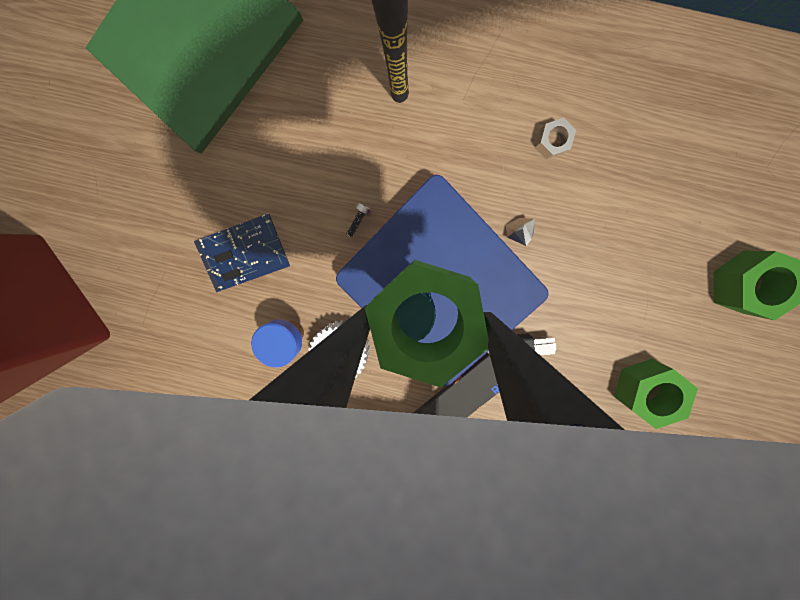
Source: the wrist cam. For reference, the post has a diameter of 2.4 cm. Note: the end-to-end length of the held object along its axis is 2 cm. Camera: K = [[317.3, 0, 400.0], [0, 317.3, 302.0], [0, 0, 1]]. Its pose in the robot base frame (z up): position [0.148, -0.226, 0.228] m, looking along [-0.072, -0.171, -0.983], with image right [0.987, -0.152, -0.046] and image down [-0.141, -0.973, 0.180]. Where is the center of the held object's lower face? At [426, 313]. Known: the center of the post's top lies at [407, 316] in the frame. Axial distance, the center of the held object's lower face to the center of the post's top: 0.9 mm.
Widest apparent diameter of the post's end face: 53 px
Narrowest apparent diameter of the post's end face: 52 px

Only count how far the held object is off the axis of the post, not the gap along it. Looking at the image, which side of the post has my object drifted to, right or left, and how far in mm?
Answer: Right, 8.0 mm
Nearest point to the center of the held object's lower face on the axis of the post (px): [407, 316]

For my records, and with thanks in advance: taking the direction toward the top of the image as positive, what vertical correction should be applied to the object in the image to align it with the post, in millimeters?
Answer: -1.3 mm

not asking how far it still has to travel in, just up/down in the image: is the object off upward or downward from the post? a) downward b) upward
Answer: b

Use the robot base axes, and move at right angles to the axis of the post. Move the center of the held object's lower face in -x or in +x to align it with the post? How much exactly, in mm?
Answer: -x, 8.1 mm

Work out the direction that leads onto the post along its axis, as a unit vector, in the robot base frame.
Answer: [0.00, 0.00, -1.00]
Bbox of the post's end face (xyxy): [380, 289, 433, 341]
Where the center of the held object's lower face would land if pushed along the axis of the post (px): [426, 313]
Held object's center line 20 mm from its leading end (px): [427, 327]
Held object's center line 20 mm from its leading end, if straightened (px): [429, 326]
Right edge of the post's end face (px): [433, 316]
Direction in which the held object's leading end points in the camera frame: [0.07, -0.20, 0.98]

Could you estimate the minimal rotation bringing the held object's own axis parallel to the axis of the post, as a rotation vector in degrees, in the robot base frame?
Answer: [-1, 2, 0]
